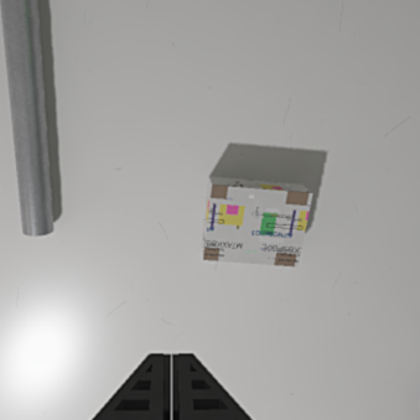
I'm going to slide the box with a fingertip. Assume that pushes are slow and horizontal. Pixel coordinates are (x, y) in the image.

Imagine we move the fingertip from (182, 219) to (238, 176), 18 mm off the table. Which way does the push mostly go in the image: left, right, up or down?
right

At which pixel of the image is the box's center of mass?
(253, 221)

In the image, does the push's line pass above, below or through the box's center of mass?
Above it

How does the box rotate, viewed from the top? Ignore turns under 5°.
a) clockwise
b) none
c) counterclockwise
a
